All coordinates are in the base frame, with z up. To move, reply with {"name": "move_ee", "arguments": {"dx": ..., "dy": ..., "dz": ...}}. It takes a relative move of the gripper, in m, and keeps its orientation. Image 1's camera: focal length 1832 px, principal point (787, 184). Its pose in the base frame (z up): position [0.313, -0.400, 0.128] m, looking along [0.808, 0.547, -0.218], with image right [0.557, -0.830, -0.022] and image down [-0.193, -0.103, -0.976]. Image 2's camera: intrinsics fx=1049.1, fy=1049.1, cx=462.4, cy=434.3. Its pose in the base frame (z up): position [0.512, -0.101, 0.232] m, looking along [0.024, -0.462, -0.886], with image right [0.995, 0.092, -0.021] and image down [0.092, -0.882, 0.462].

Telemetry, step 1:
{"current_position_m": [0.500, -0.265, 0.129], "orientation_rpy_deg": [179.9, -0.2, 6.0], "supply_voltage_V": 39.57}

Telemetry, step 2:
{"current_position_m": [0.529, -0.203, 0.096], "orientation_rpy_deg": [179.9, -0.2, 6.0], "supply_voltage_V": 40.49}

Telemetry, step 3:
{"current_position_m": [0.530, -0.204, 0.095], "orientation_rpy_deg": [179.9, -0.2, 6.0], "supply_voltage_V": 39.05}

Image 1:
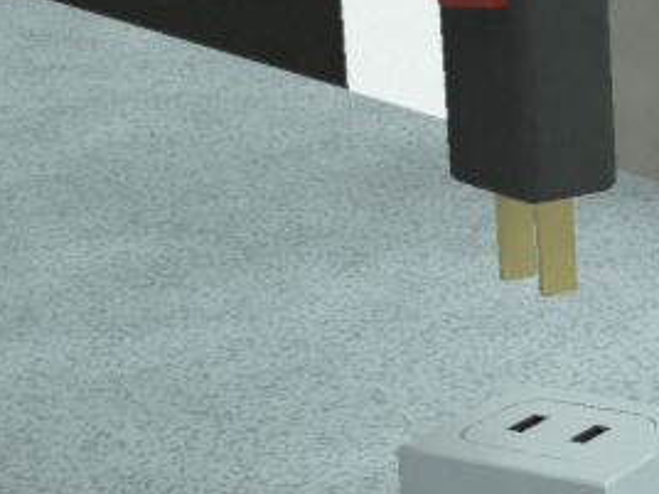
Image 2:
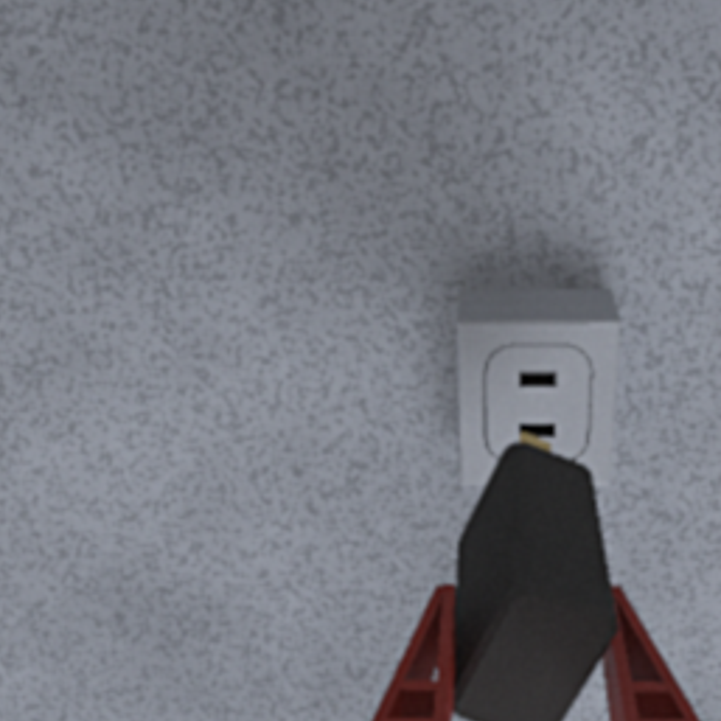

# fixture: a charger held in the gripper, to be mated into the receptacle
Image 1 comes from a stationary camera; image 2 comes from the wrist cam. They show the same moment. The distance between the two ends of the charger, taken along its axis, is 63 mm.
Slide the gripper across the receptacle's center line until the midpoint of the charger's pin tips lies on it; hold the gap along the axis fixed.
{"name": "move_ee", "arguments": {"dx": 0.004, "dy": 0.001, "dz": 0.000}}
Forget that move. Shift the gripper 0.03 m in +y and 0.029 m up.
{"name": "move_ee", "arguments": {"dx": 0.000, "dy": 0.030, "dz": 0.029}}
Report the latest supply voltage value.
39.05 V
